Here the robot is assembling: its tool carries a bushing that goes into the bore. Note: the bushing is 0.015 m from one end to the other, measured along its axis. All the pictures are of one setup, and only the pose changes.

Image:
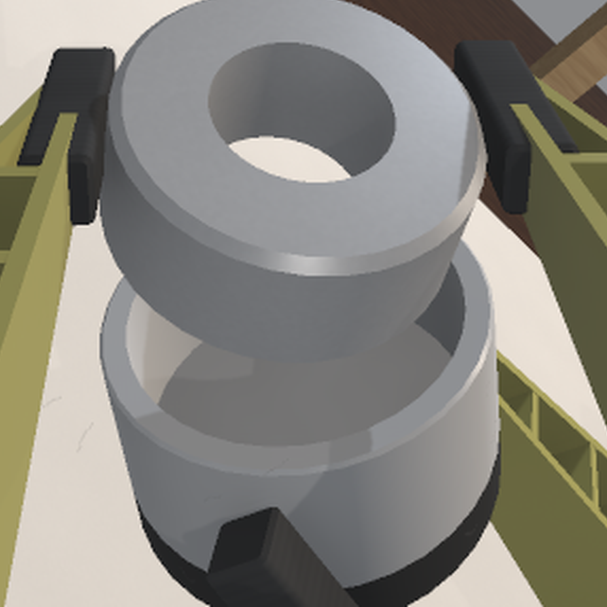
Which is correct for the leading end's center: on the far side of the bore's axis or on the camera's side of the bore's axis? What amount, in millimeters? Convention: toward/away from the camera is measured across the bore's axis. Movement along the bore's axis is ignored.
0 mm
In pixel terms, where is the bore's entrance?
[294, 306]

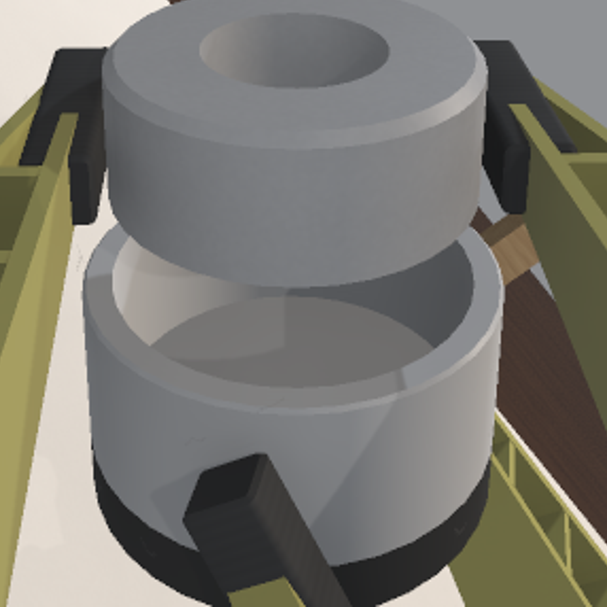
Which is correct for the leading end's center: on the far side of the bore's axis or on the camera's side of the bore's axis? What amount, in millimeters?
0 mm
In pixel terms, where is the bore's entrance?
[292, 267]

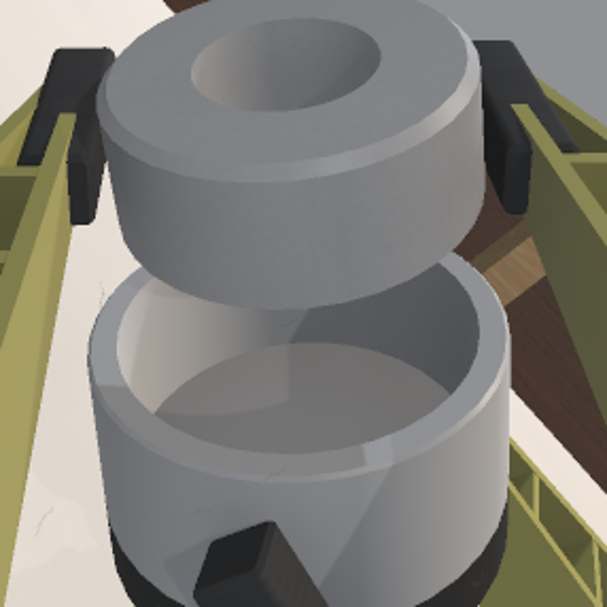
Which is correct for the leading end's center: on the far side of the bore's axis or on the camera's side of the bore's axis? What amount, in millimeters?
3 mm to the far side
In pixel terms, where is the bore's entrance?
[297, 323]

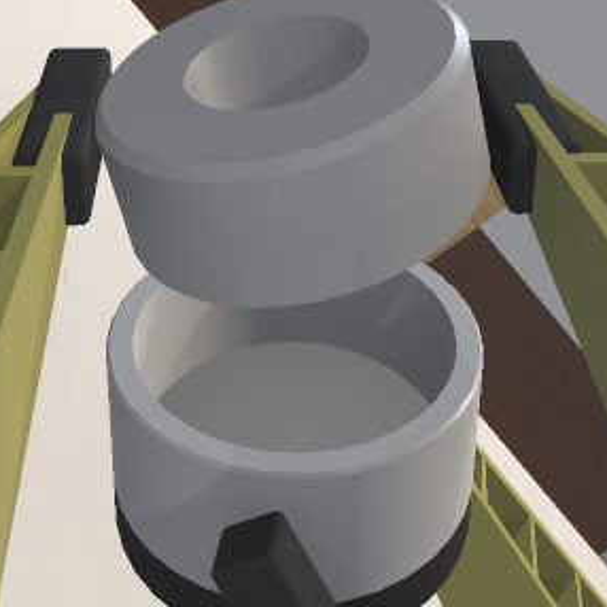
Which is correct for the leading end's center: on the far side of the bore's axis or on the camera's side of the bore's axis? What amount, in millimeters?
8 mm to the camera's side
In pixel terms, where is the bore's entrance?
[294, 332]

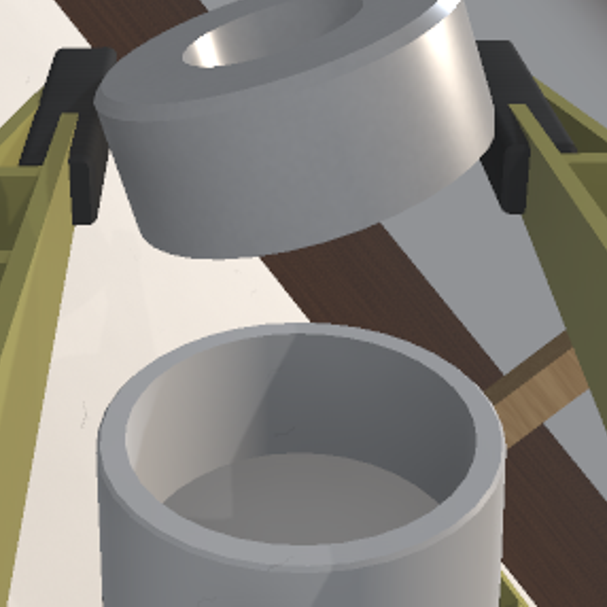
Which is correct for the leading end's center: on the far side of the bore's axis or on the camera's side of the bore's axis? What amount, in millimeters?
2 mm to the camera's side
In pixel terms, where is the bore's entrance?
[300, 424]
